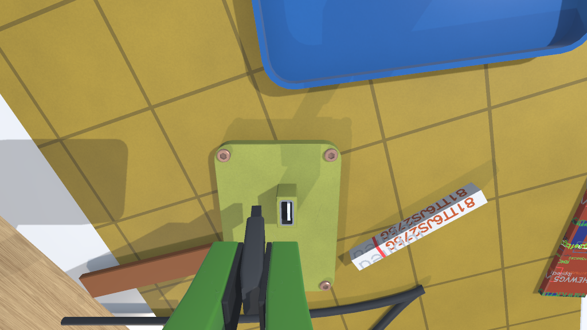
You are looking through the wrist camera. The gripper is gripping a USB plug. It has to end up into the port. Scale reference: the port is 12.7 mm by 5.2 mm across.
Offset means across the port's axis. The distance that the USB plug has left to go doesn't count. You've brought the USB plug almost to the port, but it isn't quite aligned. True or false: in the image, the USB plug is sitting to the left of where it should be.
True

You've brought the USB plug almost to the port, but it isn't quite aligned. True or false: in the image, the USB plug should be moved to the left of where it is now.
False

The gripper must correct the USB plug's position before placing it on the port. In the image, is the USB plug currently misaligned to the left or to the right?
To the left

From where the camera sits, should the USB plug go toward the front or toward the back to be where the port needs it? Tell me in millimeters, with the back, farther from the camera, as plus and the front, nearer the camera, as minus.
-3.0 mm

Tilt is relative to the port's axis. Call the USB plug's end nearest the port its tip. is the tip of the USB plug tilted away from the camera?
yes

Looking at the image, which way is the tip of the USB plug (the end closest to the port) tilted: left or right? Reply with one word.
left

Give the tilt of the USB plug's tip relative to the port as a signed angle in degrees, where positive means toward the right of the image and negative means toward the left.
-5°

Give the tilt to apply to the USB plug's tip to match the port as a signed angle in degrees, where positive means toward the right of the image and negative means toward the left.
+5°
